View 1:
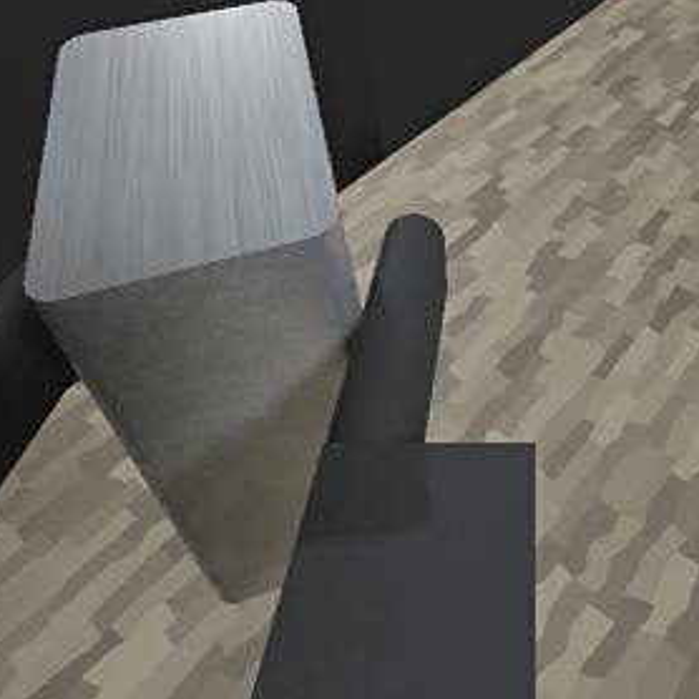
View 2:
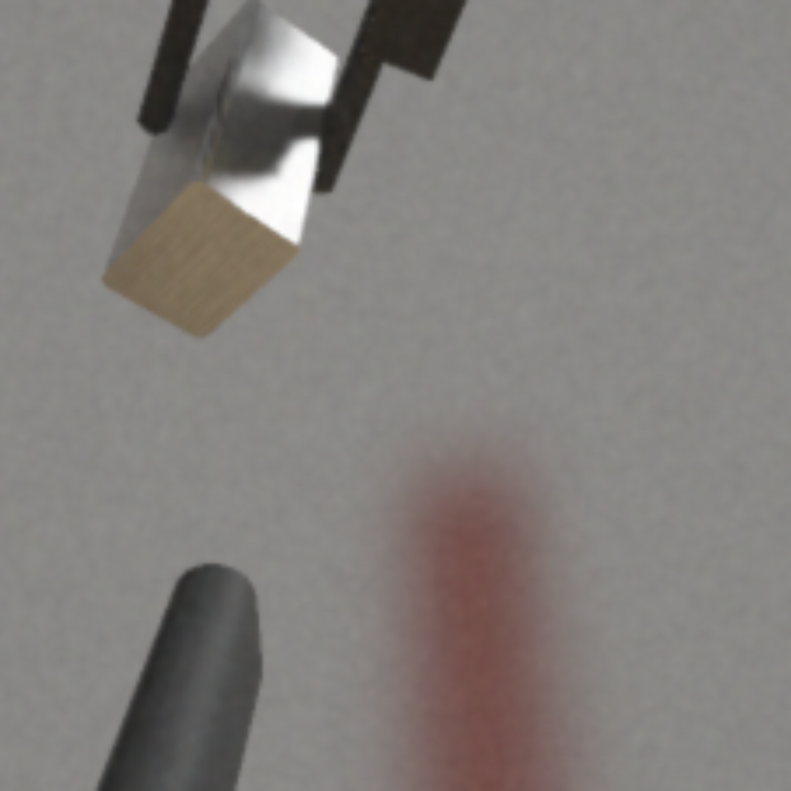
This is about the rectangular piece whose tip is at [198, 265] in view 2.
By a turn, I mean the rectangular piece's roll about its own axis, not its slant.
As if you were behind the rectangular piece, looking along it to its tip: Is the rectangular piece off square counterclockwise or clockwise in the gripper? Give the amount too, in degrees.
18.7° counterclockwise
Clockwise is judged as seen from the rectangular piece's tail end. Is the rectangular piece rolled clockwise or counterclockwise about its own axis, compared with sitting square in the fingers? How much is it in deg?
18.7° counterclockwise
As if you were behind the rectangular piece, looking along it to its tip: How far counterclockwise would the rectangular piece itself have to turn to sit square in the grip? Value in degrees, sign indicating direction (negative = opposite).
-18.7
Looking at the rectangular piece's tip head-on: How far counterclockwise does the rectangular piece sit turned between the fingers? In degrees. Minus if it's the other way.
-18.7
